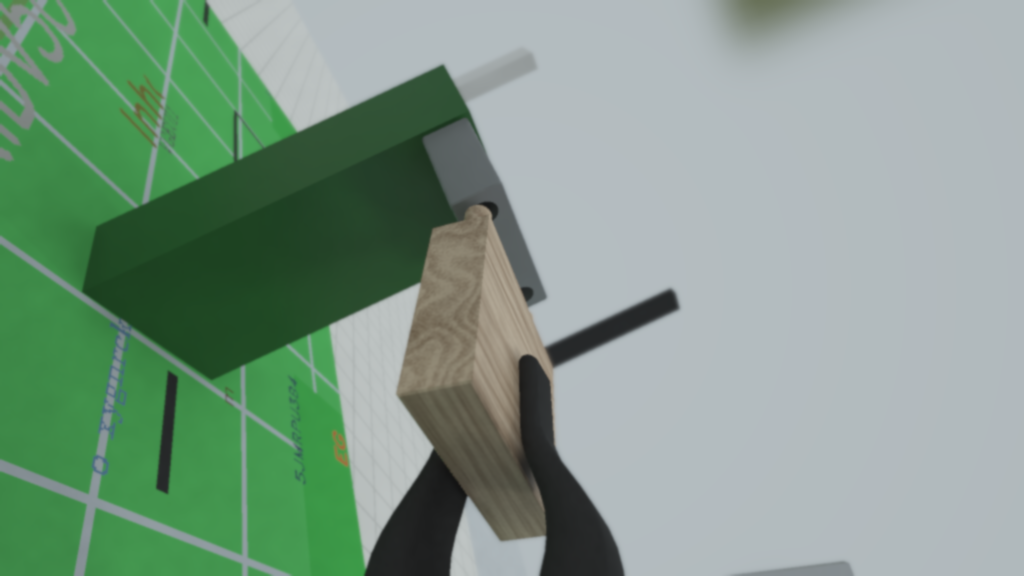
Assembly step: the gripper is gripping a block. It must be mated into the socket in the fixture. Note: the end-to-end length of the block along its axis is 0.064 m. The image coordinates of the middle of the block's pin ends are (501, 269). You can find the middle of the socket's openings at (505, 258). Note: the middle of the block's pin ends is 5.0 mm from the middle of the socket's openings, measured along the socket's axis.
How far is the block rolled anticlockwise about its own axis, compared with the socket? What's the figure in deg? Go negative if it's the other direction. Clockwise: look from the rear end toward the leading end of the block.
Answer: +0.2
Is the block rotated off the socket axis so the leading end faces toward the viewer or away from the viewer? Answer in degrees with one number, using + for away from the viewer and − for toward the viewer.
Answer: +12.3
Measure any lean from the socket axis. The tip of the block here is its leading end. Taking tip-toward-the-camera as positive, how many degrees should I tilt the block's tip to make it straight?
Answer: 12.3 degrees
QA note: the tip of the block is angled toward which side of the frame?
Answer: Right
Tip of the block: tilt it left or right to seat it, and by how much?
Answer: Left by 17.5°
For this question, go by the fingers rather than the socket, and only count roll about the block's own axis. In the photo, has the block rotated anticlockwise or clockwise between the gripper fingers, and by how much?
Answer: It has rotated 3.0° clockwise between the fingers.
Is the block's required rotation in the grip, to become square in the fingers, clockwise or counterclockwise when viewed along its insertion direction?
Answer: Counterclockwise
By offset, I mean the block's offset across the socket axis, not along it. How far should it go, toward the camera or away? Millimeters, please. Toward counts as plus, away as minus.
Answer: -1.8 mm
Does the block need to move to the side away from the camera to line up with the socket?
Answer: Yes
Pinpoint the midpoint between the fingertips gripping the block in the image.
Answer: (496, 373)
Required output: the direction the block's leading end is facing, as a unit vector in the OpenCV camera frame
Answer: [0.03, -0.66, 0.75]
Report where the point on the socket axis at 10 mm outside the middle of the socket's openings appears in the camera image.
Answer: (516, 281)
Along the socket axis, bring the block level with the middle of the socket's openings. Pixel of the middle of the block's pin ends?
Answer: (496, 257)
